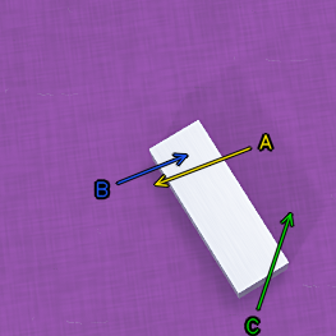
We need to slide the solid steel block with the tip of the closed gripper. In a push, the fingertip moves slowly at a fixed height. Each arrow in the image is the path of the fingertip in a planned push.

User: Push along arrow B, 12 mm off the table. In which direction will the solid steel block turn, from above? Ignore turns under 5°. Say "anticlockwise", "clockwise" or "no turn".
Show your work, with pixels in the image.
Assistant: The push goes from [117, 183] to [185, 155].
In the image, it goes mostly right.
The center of mass is at [218, 209].
The push's line passes above the center of mass.
Pushing right, above the center of mass, turns it clockwise.
Answer: clockwise
